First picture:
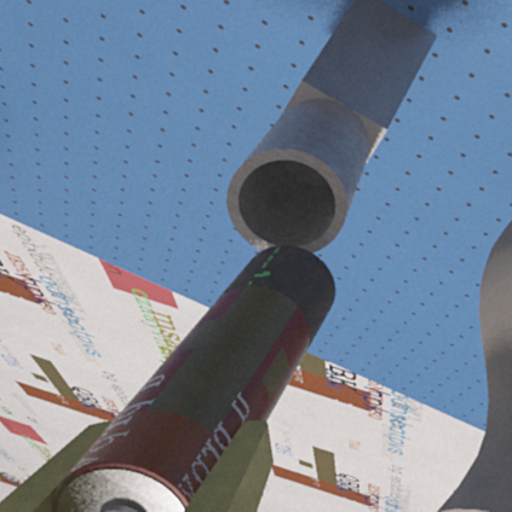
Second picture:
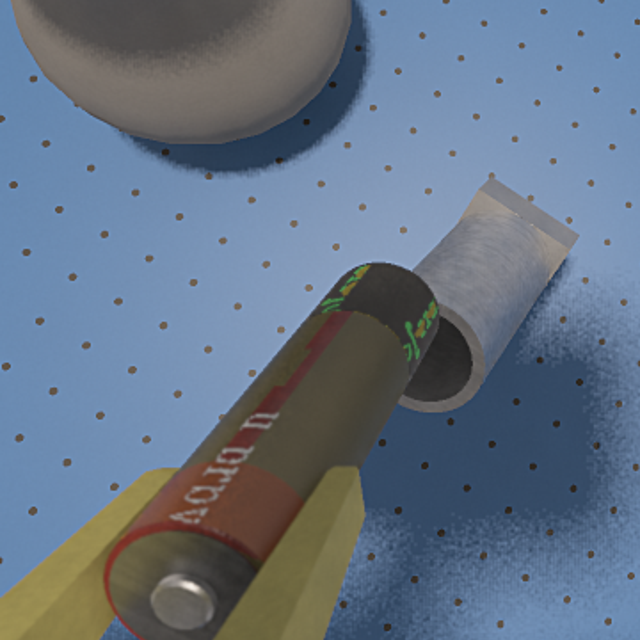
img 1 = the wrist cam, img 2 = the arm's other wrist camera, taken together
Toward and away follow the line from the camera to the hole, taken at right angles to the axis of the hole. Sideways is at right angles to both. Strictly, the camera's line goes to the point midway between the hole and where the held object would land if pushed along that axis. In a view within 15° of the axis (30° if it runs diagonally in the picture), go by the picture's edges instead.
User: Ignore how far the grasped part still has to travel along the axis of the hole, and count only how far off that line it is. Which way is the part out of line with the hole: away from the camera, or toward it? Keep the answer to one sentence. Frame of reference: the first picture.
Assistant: It is out of line away from the camera.

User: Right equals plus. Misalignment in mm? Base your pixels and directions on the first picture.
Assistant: 6 mm

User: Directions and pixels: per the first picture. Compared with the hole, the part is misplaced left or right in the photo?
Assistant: Right

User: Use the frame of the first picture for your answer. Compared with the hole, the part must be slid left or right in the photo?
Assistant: Left

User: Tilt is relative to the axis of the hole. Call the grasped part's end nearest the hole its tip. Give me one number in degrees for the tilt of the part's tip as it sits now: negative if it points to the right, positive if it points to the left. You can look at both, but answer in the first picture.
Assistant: -6°

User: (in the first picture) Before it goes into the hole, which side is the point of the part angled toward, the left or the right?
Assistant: It's angled toward the right.

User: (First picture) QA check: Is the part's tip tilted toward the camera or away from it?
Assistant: The tip is tilted 4° toward the camera.

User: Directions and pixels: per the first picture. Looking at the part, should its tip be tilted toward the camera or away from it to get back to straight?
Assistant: away
